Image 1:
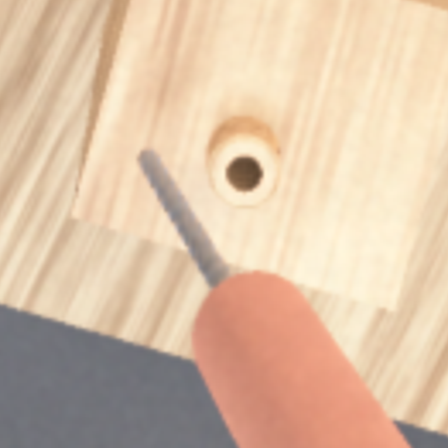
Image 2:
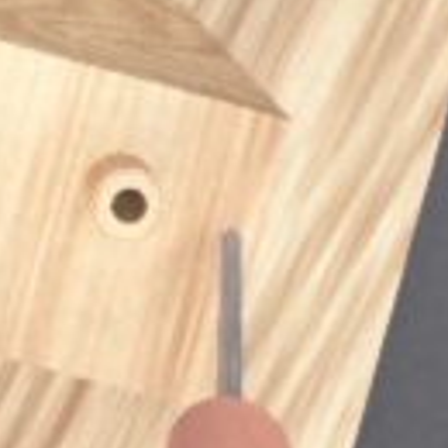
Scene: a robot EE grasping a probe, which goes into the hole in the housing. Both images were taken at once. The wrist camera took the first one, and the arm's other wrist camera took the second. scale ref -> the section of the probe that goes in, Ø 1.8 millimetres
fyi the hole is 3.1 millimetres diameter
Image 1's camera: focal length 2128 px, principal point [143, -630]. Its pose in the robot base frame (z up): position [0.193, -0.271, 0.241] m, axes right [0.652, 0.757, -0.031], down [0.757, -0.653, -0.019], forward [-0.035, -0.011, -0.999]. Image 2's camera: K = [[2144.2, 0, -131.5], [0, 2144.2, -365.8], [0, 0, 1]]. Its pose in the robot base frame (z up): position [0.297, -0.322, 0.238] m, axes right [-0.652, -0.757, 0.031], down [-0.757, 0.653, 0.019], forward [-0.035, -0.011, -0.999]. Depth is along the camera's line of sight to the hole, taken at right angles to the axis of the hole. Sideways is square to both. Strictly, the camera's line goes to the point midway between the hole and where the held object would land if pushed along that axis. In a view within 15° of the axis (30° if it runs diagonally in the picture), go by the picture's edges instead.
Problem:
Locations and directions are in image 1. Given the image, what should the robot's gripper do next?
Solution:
Swing the probe's rear end 12 degrees left and 4 degrees away from the camera, pivoting on its tip. Shift the probe 8.4 mm right and 1.7 mm away from the camera. Then slide it straight in.
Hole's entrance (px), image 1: [244, 173]
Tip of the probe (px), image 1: [142, 150]
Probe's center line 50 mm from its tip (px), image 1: [286, 389]
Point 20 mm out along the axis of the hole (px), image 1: [248, 272]
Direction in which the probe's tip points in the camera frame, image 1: [-0.17, 0.08, 0.98]
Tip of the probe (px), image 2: [231, 228]
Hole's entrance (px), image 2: [129, 206]
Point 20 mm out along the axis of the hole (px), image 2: [171, 285]
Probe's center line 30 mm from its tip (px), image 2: [229, 382]
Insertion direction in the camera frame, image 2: [-0.03, -0.02, 1.00]
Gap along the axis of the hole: 0.2 mm
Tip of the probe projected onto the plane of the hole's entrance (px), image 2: [231, 228]
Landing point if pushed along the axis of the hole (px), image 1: [142, 149]
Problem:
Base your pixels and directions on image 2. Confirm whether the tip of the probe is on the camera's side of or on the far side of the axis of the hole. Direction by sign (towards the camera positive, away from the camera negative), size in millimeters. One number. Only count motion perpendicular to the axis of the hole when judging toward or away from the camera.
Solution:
-5.9
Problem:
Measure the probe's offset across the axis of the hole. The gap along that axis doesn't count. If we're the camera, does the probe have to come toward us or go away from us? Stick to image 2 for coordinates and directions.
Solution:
toward us
